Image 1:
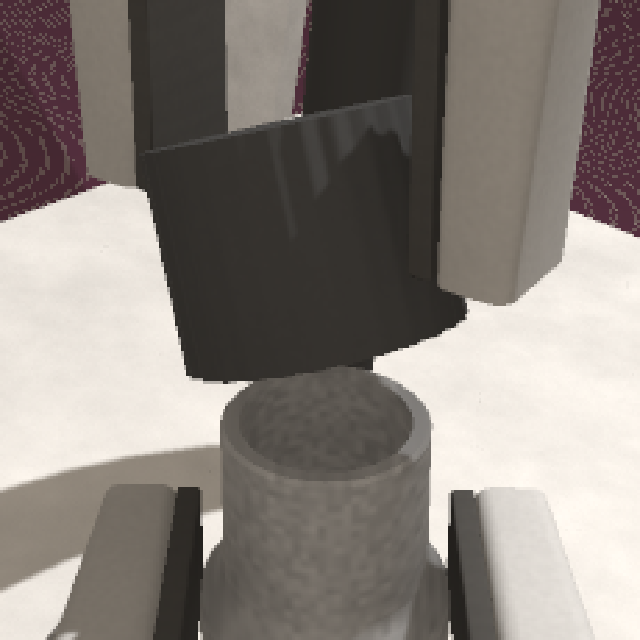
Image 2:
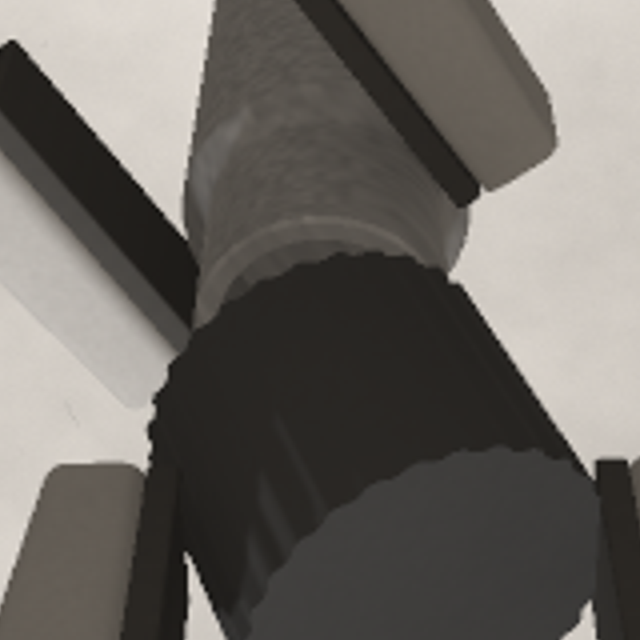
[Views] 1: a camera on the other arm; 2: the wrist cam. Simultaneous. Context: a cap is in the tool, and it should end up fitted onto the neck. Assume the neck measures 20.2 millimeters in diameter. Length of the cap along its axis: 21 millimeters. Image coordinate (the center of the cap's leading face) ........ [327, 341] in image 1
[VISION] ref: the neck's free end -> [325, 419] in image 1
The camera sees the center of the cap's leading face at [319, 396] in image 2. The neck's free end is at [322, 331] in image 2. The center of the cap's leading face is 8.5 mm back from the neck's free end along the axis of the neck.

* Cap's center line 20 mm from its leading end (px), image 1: [281, 131]
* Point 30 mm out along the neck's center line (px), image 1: [327, 127]
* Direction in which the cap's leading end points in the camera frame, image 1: [0.21, 0.98, 0.00]
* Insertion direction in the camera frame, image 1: [0.00, 0.94, 0.35]
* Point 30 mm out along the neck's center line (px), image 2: [314, 586]
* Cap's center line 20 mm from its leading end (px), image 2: [427, 593]
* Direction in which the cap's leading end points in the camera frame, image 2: [-0.38, -0.49, 0.79]
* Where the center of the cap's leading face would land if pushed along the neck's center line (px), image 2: [321, 333]
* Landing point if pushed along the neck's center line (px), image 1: [327, 419]

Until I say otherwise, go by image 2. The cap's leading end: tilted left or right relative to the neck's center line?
Left

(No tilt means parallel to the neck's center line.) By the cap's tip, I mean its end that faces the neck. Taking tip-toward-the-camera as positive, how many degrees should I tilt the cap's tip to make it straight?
-9 degrees
